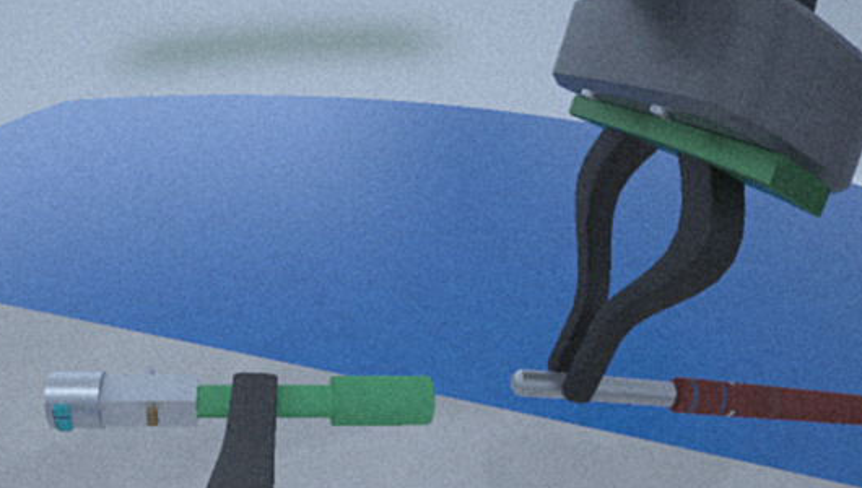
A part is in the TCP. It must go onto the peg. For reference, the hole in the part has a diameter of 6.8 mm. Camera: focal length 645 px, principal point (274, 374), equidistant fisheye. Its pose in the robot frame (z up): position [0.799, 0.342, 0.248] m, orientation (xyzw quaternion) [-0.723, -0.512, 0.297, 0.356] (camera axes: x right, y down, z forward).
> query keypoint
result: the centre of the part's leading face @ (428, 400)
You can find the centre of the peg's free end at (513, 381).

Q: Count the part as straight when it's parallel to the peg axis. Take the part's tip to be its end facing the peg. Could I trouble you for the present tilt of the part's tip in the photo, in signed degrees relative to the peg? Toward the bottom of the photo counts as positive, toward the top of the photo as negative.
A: -4°

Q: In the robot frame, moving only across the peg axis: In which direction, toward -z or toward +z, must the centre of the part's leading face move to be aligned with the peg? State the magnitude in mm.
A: 1 mm +z

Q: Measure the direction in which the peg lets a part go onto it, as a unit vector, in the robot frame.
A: [0.38, 0.92, -0.09]

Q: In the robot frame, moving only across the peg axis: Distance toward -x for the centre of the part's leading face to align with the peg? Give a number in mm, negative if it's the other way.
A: 8

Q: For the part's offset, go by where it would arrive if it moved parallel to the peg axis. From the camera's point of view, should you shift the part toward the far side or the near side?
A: The far side

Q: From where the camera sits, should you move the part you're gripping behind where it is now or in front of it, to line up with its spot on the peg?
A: Behind

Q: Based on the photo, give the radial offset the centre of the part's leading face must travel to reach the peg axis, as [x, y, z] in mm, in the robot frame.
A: [-8.3, 3.5, 0.5]

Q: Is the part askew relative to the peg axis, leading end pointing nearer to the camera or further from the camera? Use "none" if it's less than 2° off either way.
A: further

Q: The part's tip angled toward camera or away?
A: away

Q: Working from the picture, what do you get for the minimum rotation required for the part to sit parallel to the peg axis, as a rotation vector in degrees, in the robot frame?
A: [0, -1, -7]

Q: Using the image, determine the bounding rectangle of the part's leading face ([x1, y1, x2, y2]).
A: [421, 375, 435, 425]

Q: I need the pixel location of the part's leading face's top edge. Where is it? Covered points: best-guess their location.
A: (428, 375)

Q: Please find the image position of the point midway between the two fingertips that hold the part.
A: (255, 391)

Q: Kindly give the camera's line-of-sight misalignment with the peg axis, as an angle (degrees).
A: 72

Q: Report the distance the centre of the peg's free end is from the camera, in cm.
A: 15.6 cm

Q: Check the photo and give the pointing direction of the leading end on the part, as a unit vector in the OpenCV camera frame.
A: [1.00, 0.00, 0.04]

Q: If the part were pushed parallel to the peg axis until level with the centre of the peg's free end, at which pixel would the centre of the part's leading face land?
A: (520, 407)

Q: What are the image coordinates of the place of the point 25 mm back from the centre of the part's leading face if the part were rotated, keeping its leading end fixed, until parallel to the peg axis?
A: (316, 392)

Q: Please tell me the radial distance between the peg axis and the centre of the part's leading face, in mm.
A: 9
